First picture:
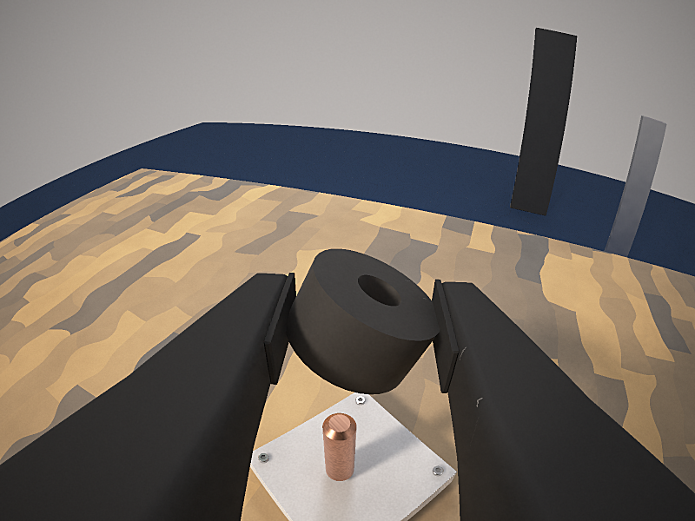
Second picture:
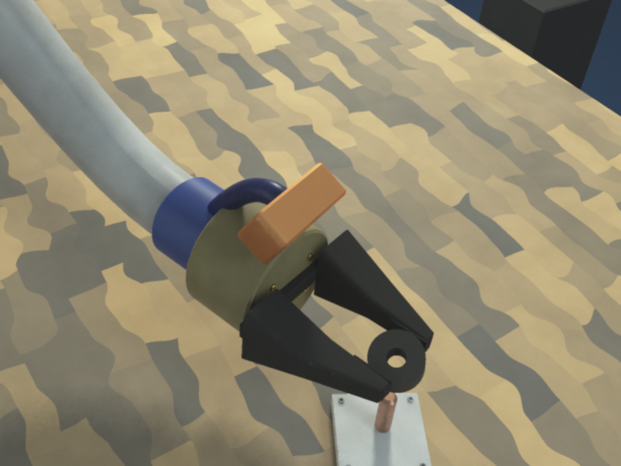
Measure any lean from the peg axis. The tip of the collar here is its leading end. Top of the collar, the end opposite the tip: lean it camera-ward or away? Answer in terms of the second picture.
Away
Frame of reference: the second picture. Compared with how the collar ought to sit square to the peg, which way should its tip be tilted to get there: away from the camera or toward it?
Toward it
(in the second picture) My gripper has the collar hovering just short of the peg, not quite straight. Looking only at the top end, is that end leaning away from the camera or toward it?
Toward the camera.
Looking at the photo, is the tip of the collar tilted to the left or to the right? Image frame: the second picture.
To the right.
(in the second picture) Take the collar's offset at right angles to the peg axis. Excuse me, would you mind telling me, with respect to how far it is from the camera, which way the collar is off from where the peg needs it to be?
Too near the camera
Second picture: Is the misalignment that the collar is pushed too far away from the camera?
No
